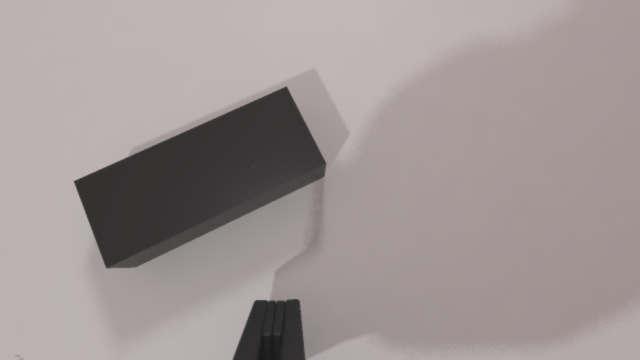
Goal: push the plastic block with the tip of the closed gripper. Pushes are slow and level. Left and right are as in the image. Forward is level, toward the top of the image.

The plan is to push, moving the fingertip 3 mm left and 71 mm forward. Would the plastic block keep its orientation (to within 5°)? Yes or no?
No

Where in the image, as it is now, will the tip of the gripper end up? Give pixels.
[274, 96]

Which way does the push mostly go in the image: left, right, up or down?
up

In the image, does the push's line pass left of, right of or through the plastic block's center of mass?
Right of it

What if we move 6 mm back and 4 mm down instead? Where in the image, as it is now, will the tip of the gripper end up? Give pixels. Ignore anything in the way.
[279, 352]
